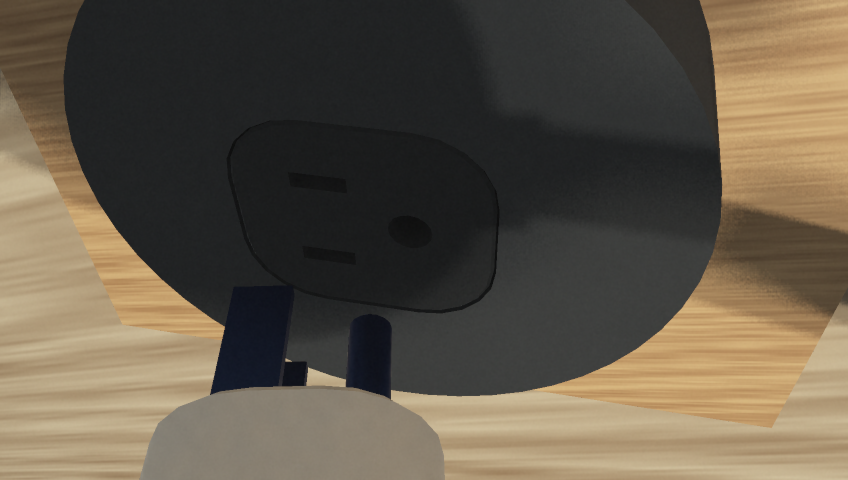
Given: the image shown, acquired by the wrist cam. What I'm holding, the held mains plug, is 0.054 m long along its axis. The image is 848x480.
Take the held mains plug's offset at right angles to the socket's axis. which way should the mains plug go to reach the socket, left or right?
right
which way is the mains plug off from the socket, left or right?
left
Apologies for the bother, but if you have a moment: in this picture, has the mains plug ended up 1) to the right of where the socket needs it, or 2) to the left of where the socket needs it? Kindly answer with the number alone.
2
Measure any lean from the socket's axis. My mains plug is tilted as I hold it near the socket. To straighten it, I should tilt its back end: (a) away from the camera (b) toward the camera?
a
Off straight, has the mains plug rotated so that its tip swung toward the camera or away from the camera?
Away from the camera
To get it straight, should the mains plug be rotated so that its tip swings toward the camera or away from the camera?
Toward the camera
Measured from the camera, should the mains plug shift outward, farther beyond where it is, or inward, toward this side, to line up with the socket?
Inward
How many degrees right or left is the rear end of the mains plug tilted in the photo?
11° right.
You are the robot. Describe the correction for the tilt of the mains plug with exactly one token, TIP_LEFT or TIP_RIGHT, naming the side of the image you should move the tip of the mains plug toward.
TIP_RIGHT
